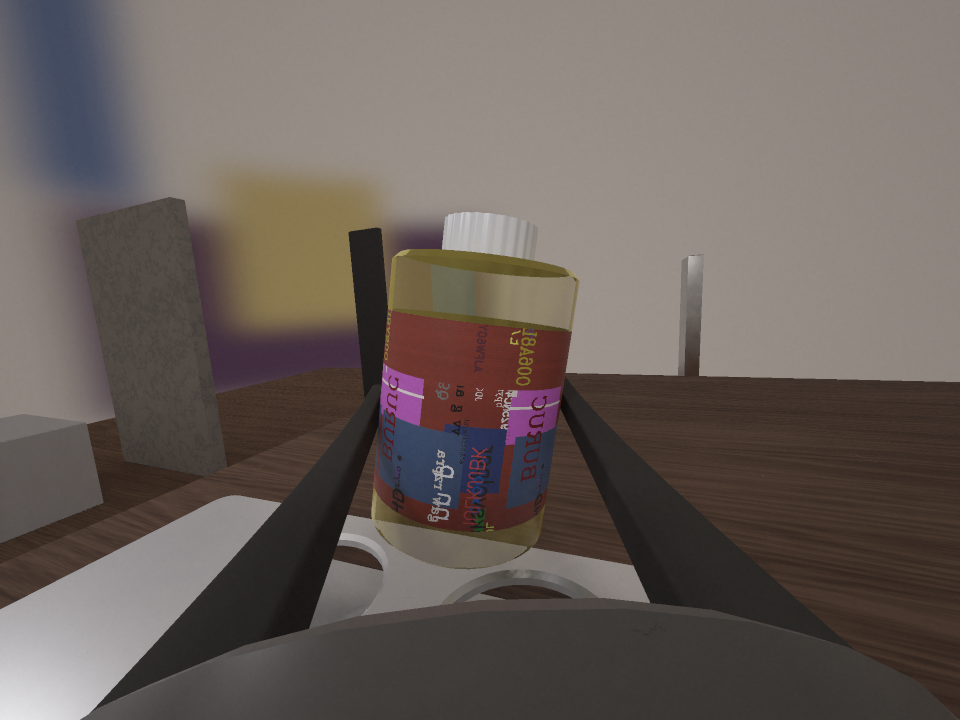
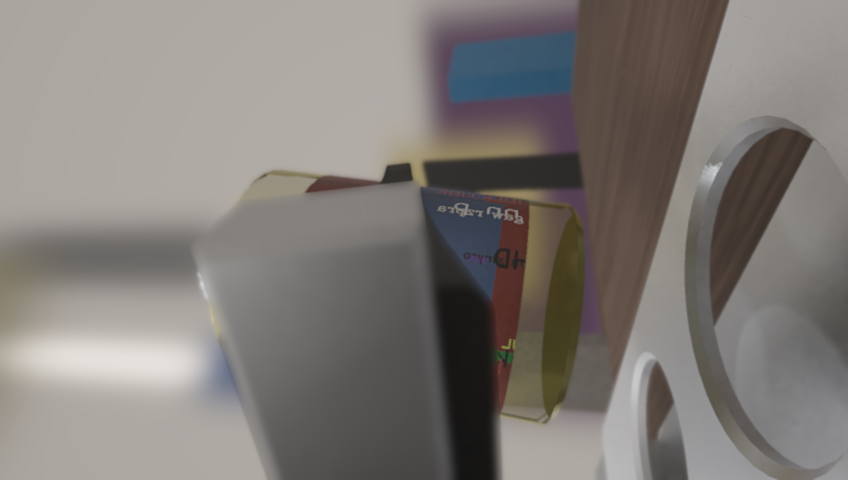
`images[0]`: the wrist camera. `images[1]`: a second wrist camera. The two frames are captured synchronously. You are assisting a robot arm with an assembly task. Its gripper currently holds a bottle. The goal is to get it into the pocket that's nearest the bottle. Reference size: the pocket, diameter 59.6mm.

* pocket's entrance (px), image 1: (524, 644)
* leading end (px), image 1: (457, 514)
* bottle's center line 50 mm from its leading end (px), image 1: (474, 370)
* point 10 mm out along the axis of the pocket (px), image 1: (523, 614)
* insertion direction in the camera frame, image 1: [0.05, 0.99, 0.15]
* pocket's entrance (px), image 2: (744, 290)
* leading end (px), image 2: (559, 312)
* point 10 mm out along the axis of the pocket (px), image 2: (685, 289)
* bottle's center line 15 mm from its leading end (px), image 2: (502, 303)
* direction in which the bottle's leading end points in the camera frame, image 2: [0.98, 0.14, -0.15]
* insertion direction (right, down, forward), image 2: [0.97, -0.01, -0.23]
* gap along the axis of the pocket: 31 mm
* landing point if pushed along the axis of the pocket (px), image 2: (693, 315)
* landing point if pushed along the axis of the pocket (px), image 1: (462, 597)
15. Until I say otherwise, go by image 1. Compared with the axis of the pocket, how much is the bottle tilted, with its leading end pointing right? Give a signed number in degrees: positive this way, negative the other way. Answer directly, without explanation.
-9.6
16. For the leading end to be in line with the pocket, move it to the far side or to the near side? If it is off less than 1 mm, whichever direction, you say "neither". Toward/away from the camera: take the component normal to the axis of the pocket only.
near side
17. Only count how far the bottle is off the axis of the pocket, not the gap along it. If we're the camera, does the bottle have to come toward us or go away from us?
toward us
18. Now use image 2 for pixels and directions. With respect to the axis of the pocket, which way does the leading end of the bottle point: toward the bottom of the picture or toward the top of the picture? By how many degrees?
down, 8.0 deg
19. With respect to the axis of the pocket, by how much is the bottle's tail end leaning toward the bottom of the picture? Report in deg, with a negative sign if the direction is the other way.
-8.0
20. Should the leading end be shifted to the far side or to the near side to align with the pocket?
near side
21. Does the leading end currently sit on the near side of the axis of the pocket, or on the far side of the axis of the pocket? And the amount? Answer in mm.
far side, 27 mm
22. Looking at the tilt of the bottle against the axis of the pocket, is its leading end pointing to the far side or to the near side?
far side
